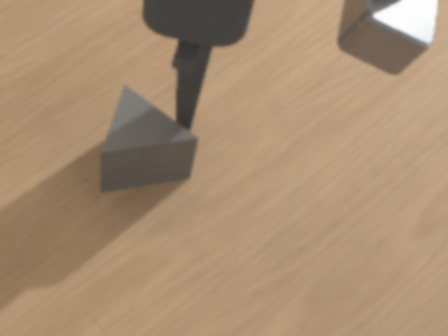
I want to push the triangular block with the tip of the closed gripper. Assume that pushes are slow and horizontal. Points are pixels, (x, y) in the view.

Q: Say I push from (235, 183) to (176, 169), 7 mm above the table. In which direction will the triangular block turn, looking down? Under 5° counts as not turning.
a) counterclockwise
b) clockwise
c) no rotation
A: c
